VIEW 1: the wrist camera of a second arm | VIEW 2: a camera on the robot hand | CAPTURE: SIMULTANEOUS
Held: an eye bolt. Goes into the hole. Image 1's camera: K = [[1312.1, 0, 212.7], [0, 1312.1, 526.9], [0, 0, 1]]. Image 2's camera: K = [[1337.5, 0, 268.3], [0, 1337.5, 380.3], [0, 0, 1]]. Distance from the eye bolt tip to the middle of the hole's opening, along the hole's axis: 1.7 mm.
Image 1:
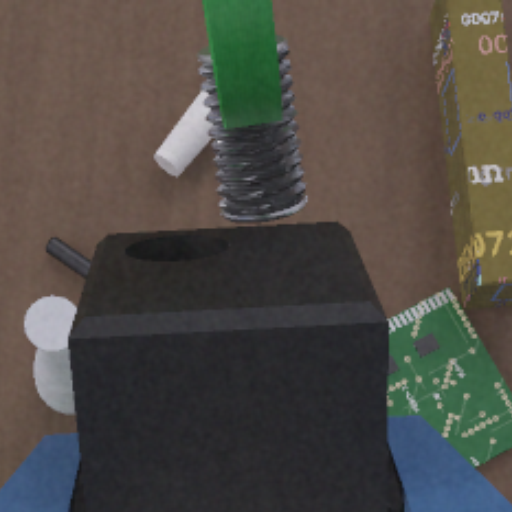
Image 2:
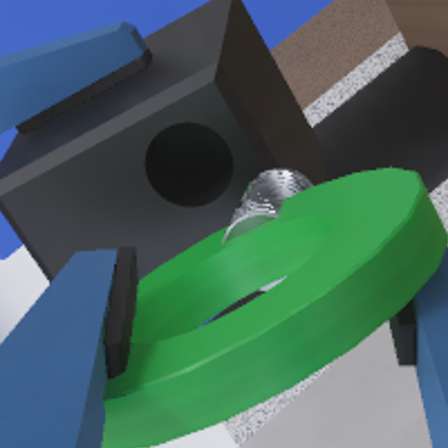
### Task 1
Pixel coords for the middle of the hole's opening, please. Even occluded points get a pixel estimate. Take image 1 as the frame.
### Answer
(177, 247)
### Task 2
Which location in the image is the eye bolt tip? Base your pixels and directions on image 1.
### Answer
(264, 209)
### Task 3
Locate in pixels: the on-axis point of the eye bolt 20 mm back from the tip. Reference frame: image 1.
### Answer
(238, 20)
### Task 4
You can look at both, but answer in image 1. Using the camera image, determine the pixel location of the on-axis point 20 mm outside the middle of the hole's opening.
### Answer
(164, 47)
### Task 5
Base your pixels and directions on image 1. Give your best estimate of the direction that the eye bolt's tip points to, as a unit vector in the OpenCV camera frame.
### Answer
[0.15, 0.85, 0.50]
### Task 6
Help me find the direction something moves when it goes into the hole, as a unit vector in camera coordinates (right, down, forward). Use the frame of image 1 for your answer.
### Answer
[0.05, 0.90, 0.44]
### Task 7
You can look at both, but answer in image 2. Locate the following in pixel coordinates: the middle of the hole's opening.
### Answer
(189, 165)
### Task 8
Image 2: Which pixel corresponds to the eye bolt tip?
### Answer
(282, 204)
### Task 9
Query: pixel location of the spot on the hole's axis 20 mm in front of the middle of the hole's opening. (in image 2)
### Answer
(175, 226)
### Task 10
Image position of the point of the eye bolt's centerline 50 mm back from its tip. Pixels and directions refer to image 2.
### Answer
(211, 375)
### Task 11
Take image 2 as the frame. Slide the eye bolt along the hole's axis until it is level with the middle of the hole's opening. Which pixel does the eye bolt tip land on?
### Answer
(283, 199)
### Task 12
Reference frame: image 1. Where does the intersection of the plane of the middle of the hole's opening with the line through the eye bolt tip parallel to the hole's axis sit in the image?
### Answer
(264, 225)
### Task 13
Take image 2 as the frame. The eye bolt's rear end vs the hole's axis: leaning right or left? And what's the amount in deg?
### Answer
left, 7°
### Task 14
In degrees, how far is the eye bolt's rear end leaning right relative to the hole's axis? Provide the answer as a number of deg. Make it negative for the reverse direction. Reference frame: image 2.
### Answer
-7
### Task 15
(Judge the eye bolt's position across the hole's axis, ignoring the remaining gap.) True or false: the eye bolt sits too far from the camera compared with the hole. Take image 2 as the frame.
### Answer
True
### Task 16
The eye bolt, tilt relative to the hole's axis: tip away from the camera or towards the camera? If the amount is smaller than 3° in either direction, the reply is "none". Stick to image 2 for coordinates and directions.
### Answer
none
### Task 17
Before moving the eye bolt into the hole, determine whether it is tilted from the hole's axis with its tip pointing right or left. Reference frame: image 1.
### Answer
right
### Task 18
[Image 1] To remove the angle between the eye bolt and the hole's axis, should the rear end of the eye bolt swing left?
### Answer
no
